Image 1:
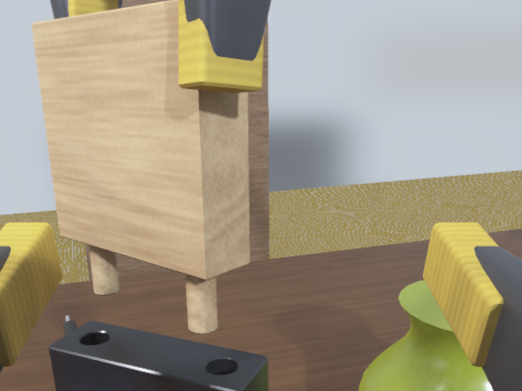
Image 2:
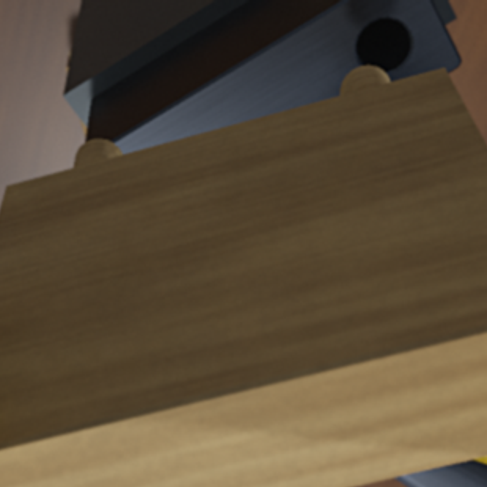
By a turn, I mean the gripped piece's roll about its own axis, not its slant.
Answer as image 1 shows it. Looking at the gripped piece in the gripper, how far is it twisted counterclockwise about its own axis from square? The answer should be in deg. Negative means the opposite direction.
15

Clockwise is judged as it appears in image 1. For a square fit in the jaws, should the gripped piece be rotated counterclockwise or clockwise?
clockwise

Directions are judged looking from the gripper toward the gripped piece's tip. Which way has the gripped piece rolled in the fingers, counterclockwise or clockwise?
counterclockwise

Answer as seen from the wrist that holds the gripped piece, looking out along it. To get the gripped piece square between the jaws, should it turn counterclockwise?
no
